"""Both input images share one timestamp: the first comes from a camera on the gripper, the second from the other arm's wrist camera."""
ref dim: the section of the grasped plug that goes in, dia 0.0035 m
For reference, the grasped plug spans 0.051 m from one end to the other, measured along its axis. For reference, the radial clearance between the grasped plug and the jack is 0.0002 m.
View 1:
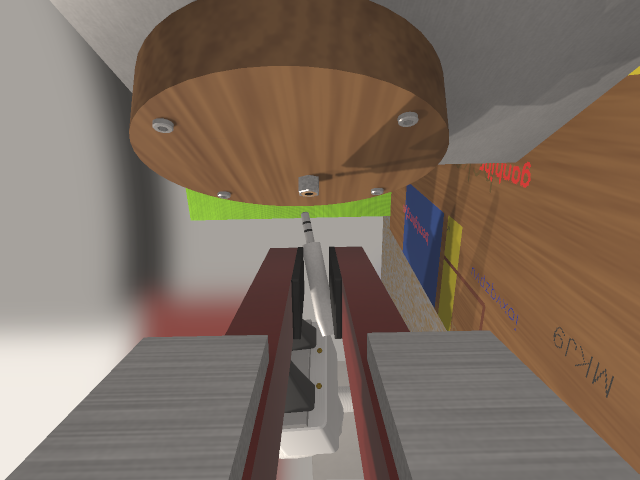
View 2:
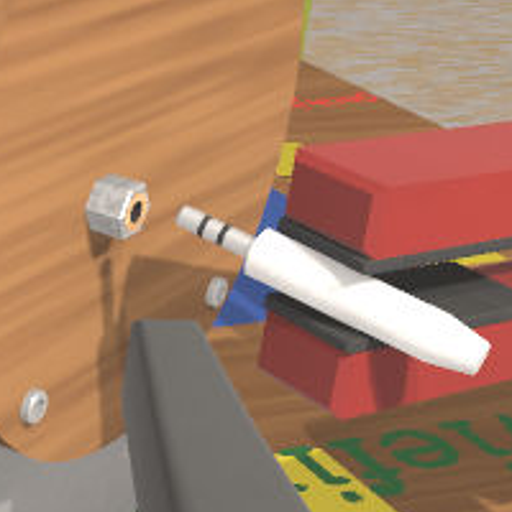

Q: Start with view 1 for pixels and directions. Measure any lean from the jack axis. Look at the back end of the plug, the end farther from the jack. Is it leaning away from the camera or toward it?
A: Toward it
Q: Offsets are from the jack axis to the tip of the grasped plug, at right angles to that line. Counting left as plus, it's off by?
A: 2 mm
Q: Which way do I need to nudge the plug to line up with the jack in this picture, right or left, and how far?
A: Right, 2 mm
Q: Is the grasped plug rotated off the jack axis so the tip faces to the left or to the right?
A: left
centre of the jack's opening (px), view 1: (309, 193)
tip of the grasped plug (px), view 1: (304, 212)
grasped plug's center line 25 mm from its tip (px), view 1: (316, 270)
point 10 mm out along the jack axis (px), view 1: (309, 216)
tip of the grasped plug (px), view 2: (180, 214)
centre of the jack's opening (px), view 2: (136, 212)
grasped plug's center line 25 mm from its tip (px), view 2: (321, 282)
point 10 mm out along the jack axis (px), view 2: (191, 228)
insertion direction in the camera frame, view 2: [-0.80, -0.32, 0.51]
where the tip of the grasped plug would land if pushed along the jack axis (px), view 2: (135, 201)
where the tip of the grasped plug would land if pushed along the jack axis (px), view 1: (304, 194)
